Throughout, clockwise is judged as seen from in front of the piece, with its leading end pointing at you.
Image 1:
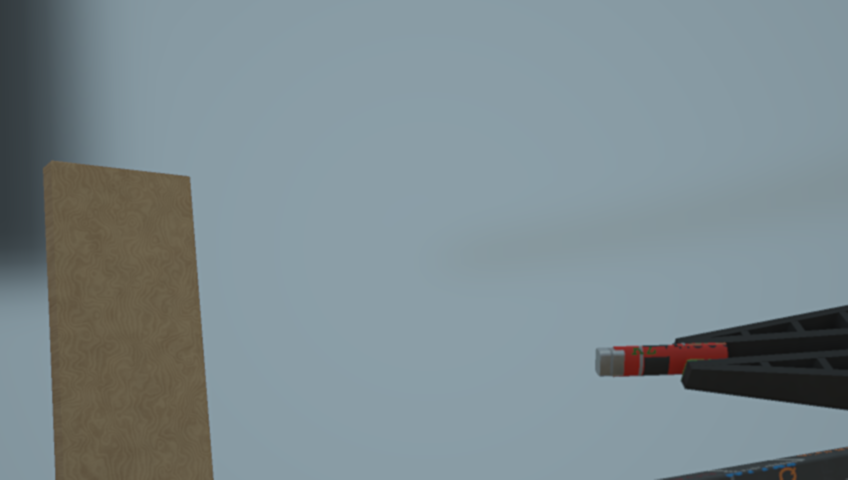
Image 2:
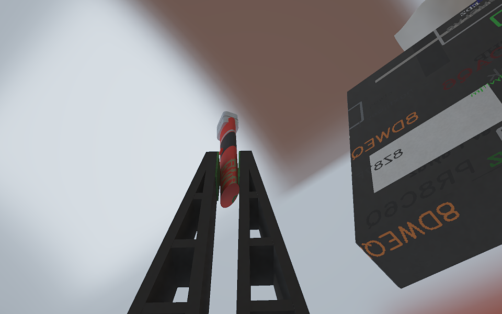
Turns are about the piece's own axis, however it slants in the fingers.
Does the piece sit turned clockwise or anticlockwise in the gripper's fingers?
Anticlockwise
